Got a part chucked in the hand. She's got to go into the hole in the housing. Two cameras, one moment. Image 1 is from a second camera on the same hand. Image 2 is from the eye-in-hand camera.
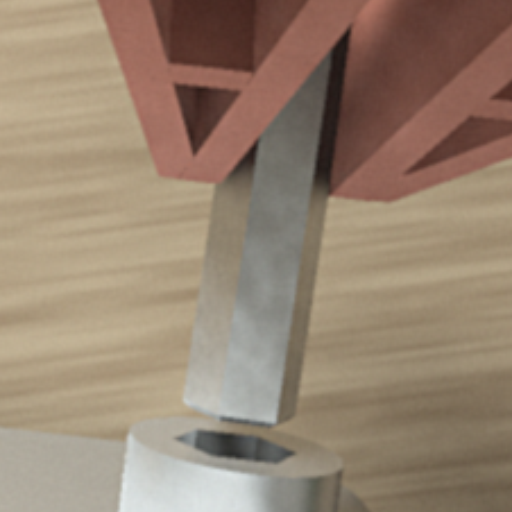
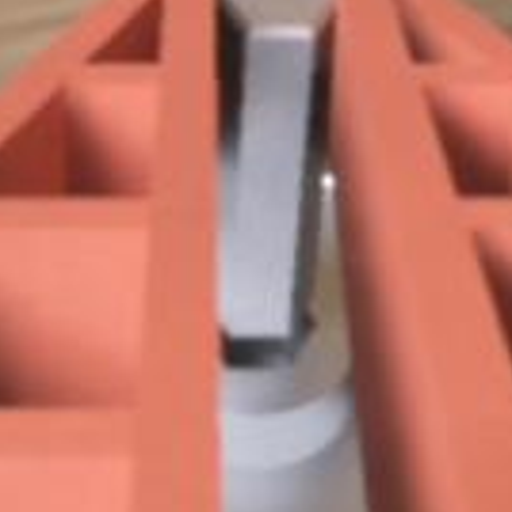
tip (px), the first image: (238, 414)
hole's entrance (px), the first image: (235, 446)
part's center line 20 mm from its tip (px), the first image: (280, 129)
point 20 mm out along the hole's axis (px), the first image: (270, 160)
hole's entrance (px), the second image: (256, 323)
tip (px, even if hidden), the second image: (257, 298)
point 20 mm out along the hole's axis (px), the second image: (261, 143)
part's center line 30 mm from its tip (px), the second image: (278, 7)
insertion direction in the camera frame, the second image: [0.00, 0.75, 0.66]
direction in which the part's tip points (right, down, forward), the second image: [-0.03, 0.76, 0.65]
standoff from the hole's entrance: 2.1 mm
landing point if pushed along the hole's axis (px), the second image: (256, 316)
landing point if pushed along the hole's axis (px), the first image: (234, 443)
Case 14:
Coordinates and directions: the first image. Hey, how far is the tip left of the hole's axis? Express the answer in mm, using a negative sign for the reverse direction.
0.1
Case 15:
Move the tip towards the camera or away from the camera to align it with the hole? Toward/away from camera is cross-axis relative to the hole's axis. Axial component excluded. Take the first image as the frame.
towards
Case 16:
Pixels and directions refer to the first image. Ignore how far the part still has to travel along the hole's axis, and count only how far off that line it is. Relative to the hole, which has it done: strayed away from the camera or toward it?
away
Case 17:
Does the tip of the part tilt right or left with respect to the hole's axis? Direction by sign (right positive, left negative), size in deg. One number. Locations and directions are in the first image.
-1.4
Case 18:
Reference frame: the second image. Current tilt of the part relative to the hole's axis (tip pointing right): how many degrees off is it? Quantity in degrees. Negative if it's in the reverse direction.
-1.4
